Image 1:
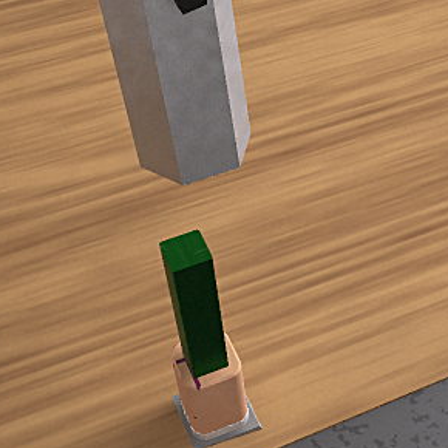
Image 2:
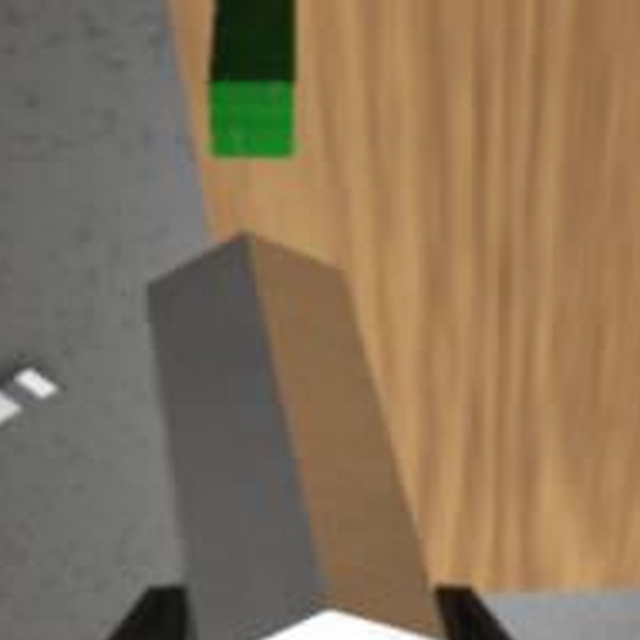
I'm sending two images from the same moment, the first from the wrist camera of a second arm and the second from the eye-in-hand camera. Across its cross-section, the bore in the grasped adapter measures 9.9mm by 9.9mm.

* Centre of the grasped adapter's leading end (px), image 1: (196, 151)
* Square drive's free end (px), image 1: (185, 250)
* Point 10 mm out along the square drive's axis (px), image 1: (179, 219)
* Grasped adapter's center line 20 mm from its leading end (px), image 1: (178, 60)
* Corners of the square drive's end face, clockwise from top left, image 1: (158, 242), (198, 228), (213, 258), (172, 272)
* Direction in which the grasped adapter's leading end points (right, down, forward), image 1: [0.13, 0.73, 0.67]
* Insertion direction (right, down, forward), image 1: [0.08, 0.62, 0.78]
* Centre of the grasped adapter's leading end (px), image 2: (244, 320)
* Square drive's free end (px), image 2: (251, 121)
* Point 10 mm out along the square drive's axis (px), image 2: (249, 174)
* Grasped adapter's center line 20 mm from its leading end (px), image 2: (273, 456)
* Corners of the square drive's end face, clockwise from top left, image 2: (206, 83), (294, 83), (294, 157), (211, 157)
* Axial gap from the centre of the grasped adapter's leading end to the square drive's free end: 27.3 mm
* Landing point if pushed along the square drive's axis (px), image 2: (251, 164)
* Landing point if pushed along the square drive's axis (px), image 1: (210, 242)
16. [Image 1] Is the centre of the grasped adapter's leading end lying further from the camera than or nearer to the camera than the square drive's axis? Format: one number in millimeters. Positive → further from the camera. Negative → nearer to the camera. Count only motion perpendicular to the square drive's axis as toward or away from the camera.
+1.1
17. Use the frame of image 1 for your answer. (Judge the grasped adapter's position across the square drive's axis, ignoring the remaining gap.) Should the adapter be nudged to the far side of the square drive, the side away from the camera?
No
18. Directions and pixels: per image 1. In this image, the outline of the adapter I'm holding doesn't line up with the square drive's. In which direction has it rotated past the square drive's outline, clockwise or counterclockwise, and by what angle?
Clockwise, 32°.
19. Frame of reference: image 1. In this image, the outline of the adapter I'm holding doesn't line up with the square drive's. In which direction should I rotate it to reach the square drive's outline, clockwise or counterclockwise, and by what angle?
Counterclockwise, 32°.
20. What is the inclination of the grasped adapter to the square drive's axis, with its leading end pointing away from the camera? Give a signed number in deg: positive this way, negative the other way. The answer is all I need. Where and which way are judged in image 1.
-9
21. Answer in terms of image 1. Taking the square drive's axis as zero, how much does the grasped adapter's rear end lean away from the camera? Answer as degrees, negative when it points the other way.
+9
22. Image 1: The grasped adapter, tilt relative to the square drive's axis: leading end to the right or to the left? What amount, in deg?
Right, 2 deg
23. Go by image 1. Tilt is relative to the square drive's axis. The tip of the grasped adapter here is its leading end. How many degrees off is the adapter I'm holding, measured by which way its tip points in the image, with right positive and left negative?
2°
